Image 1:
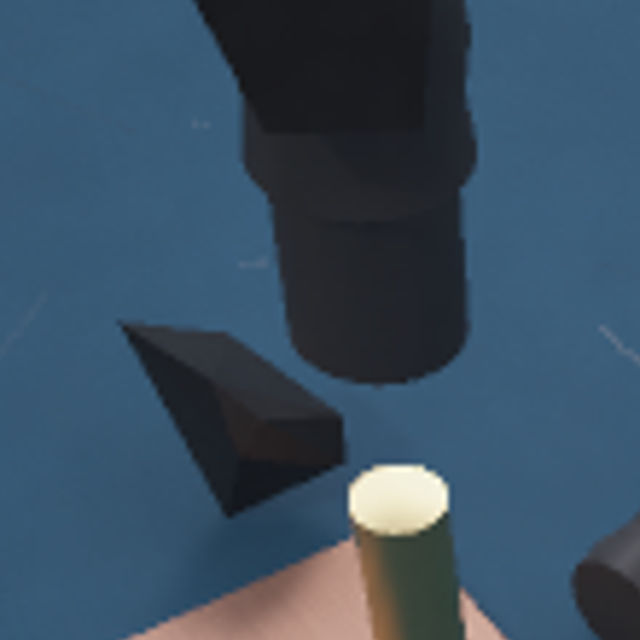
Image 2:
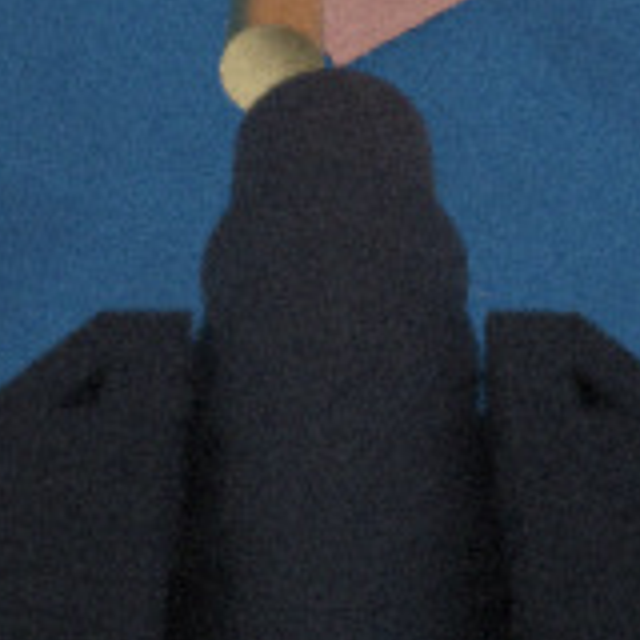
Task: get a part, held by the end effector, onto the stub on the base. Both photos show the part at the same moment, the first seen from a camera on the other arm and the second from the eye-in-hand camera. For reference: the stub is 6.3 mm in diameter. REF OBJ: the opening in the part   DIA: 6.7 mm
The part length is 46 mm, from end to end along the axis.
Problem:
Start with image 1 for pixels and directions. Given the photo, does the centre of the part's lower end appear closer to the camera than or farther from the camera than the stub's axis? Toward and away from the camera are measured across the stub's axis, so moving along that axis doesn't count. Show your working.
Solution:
Image 1: leading end at (379, 329), stub at (397, 499)
Image 2: leading end at (332, 153), stub at (272, 71)
Let g be the gap along the axis, d the offset away from image 1's camera, and s the offset to the right in image 1
s ≈ 0.6 mm
In image 1 it looks 10.2 mm out along the axis: 0.74 g + 0.68 d = 10.2
In image 2 it looks 3.7 mm across the axis (right is positive): 0.98 d + 0.19 s = 3.7
Solving: g = 10.4 mm, d = 3.7 mm
Answer: Farther
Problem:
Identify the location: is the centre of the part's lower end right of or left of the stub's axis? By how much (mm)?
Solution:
0.6 mm right
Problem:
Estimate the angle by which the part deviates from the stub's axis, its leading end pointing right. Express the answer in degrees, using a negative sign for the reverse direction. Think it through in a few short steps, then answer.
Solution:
Leading end at (379, 329)
10 mm back along its center line: (364, 187)
If it were straight, that would be at (357, 188)
The difference has a component of 7.0 px right
At about 17.4 px/mm, that's 7.0 / 17.4 = 0.4 mm
Its rear end leans asin(0.4 / 10) = 2° that way, so its leading end points left
Answer: -2
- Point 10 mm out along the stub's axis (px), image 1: (377, 375)
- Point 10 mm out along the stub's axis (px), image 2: (266, 146)
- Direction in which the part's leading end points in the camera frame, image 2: [-0.01, -0.41, 0.91]
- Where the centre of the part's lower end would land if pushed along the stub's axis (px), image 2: (332, 73)
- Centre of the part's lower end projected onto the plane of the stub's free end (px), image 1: (400, 459)
